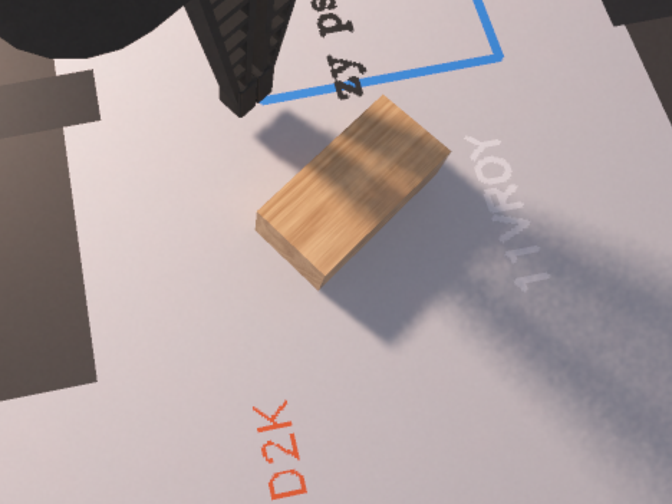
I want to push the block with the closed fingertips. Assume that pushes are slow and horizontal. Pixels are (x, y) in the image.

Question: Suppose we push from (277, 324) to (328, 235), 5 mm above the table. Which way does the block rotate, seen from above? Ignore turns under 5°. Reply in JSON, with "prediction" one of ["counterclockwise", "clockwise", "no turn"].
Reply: {"prediction": "no turn"}
